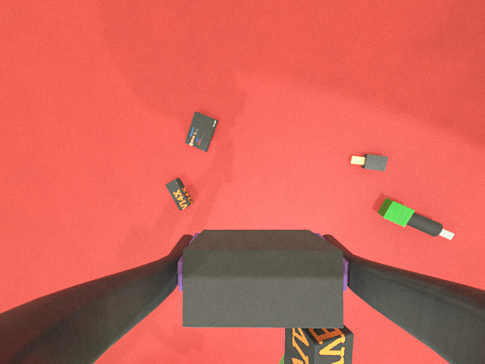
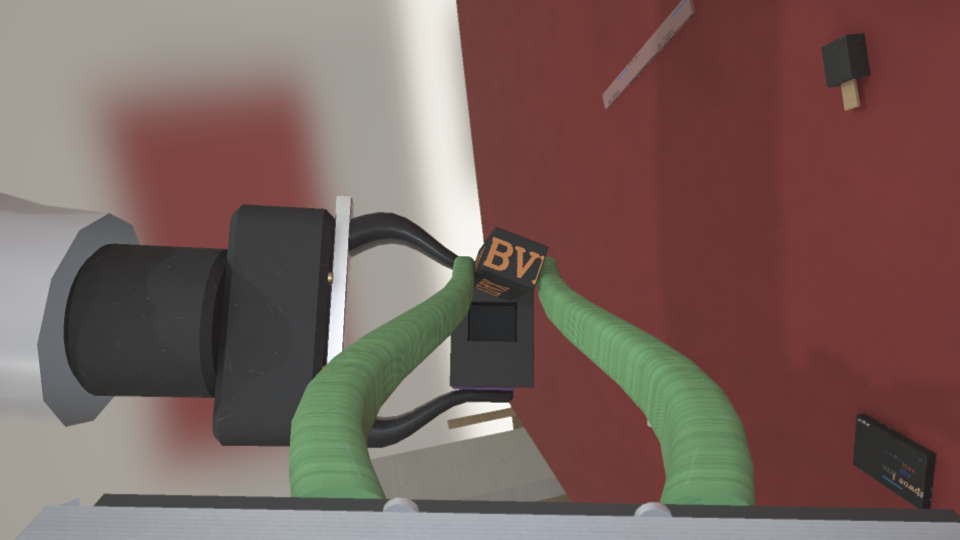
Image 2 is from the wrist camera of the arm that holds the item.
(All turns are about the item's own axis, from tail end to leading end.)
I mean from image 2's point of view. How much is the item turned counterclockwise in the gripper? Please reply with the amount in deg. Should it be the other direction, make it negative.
-19
